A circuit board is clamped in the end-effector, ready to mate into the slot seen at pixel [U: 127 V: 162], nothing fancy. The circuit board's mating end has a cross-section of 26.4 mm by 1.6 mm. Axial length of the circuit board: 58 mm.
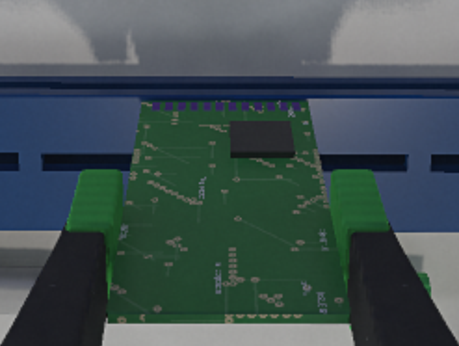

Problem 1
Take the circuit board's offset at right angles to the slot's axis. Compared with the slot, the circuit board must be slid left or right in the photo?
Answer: Left

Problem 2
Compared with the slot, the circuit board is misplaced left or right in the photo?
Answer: Right

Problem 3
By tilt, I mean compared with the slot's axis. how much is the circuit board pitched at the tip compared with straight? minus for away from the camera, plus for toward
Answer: +1.6°

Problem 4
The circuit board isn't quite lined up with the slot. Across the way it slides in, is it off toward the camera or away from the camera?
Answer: toward

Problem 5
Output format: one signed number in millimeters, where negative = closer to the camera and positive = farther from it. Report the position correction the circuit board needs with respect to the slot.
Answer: 12

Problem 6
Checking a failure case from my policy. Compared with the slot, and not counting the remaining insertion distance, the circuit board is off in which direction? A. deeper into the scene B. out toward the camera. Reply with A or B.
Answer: B
